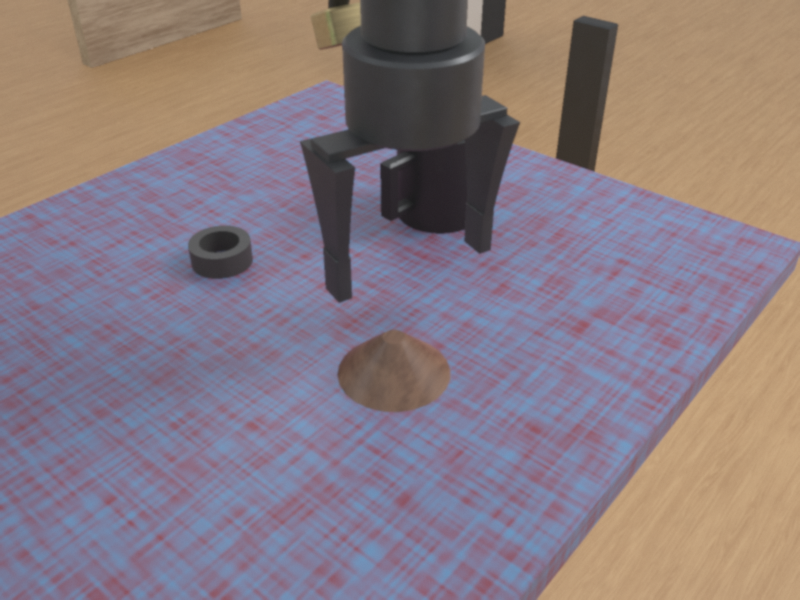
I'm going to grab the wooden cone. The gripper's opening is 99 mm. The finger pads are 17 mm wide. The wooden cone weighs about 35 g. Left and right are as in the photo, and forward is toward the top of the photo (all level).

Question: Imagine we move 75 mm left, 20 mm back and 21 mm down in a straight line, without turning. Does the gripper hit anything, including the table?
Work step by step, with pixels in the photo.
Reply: Path of the gripper's tip: (410, 268) to (299, 311)
Height above the table: 56 mm to 35 mm
Nothing is in the way.
Answer: No
